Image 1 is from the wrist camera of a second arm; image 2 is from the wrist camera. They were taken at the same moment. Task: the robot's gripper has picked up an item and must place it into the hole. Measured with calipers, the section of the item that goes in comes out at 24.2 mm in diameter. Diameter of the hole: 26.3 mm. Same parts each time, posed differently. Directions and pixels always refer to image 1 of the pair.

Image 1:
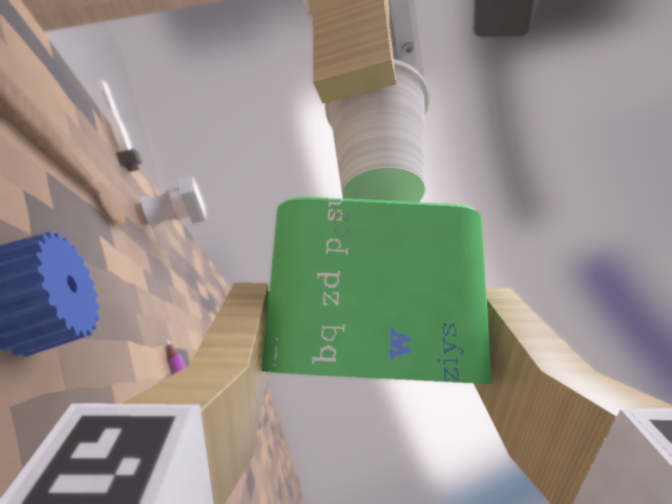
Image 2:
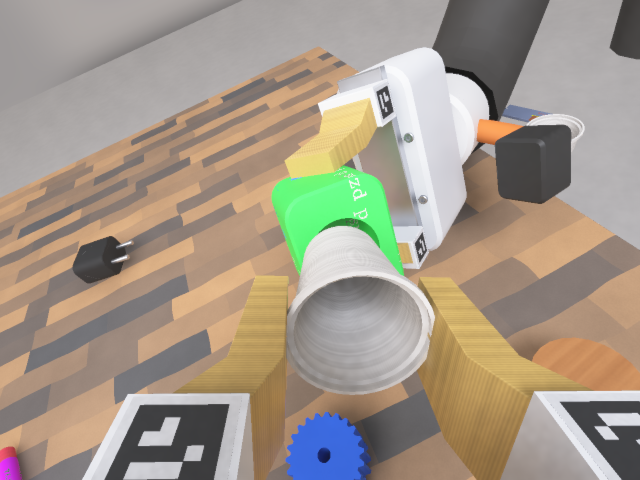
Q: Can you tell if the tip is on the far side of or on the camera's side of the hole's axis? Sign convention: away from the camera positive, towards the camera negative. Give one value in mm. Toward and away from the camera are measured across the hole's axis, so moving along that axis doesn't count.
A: 4.8

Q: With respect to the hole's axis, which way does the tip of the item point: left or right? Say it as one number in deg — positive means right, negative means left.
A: 4

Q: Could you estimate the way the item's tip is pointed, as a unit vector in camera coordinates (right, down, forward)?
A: [0.00, 0.88, -0.47]

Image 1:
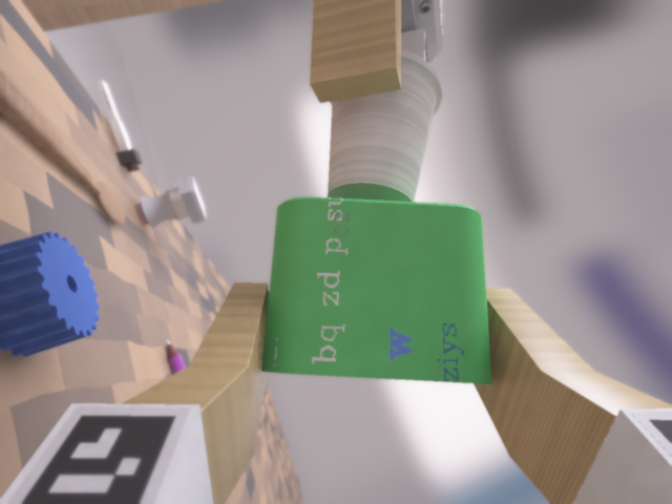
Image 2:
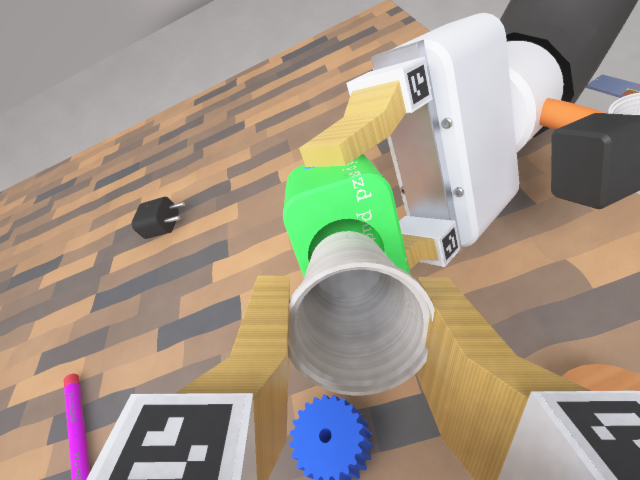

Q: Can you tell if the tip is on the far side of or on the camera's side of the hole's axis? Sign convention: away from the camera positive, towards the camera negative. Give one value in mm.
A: 0.7

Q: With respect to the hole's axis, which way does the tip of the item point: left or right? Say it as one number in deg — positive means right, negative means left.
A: -6

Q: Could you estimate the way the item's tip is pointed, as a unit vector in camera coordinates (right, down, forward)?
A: [-0.15, 0.94, -0.29]

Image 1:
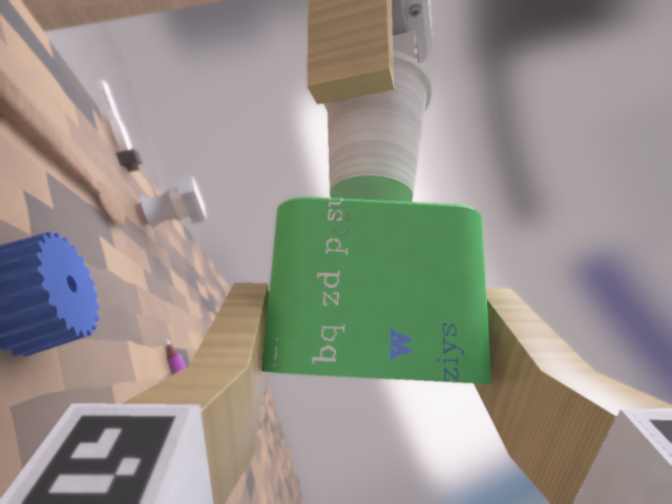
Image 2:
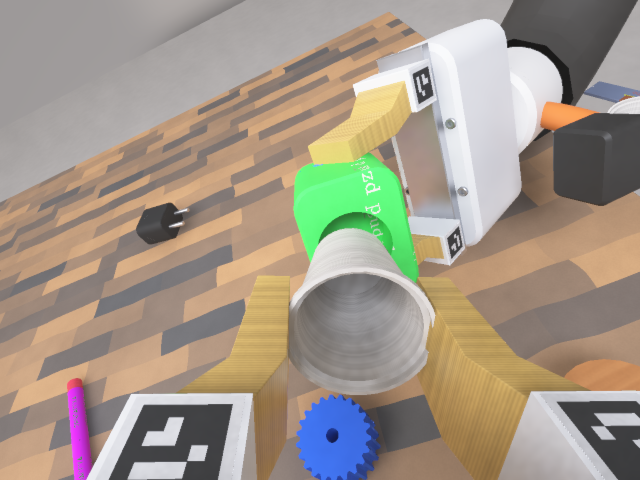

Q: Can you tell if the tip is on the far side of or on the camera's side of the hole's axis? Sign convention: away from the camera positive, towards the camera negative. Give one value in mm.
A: 3.3

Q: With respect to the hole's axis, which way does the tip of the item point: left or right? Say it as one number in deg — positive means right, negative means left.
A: -1

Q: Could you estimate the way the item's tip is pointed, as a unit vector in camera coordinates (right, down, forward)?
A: [-0.08, 0.94, -0.34]

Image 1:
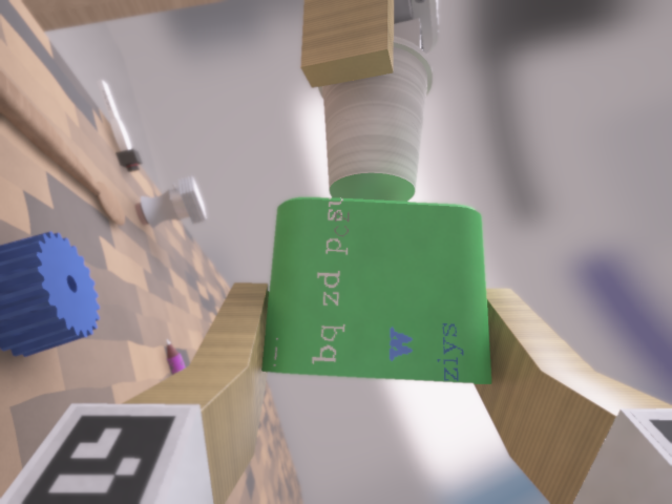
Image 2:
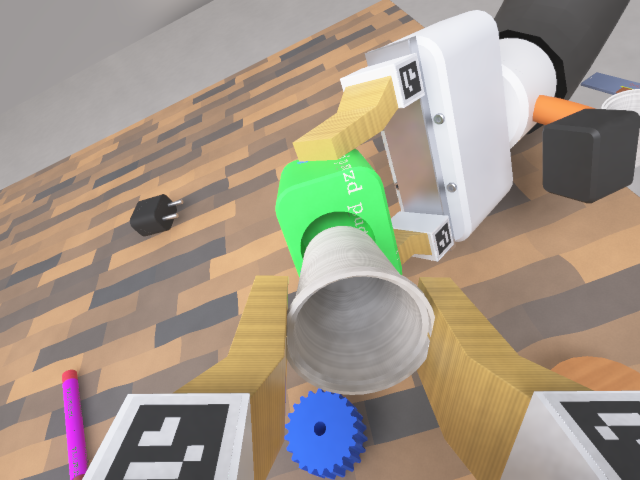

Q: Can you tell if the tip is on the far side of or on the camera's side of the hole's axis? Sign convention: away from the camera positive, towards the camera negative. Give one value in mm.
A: 0.0

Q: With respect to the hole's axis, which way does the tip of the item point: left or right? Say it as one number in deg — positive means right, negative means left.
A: 0

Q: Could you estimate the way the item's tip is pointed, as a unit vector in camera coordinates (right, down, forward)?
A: [-0.05, 0.96, -0.27]

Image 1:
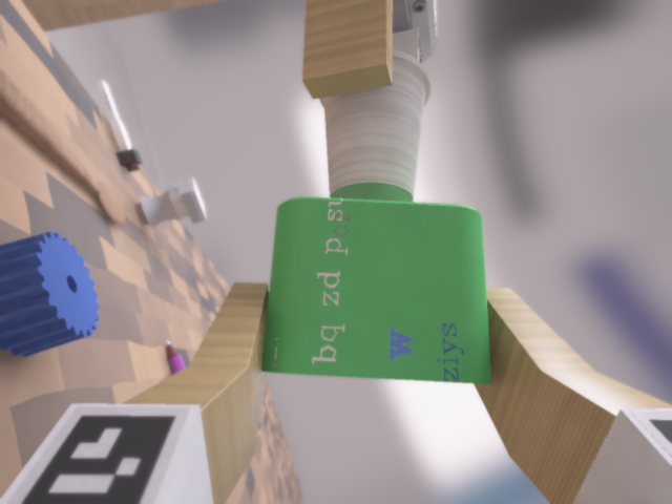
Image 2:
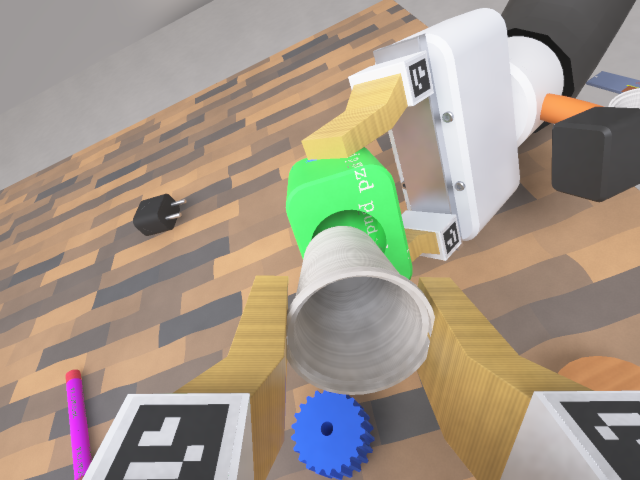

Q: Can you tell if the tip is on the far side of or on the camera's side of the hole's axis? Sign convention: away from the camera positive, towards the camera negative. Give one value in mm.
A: 3.6

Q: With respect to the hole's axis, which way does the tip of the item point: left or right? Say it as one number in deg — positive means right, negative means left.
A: 0

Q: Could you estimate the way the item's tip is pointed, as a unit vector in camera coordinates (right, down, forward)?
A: [-0.05, 0.96, -0.27]

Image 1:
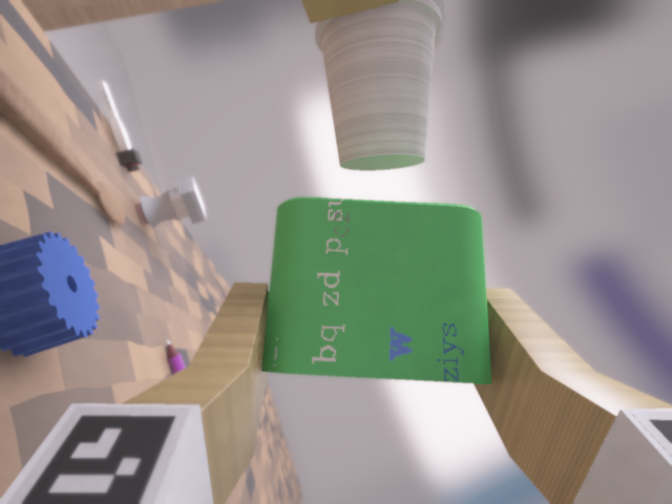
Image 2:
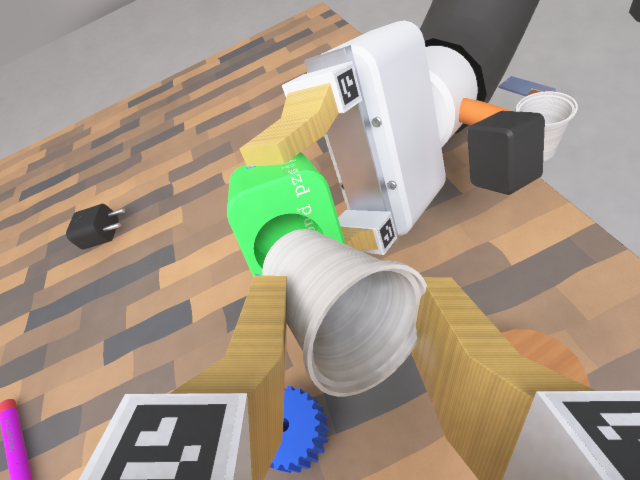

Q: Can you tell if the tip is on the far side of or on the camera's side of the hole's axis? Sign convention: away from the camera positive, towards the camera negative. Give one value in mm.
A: -0.7

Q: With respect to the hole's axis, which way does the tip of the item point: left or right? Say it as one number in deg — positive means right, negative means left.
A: 3

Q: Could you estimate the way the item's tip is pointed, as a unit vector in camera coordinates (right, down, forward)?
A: [0.04, 1.00, 0.04]
